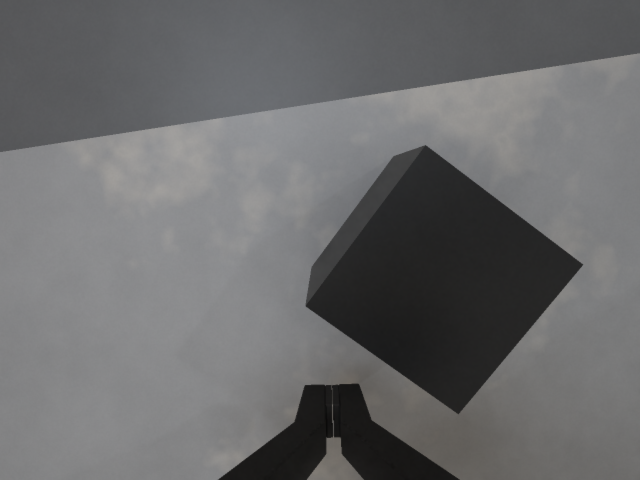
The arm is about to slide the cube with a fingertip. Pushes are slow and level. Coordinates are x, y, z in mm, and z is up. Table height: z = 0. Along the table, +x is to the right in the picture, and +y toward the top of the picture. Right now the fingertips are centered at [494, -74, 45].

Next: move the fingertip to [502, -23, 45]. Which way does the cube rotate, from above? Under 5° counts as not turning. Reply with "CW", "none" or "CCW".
CW
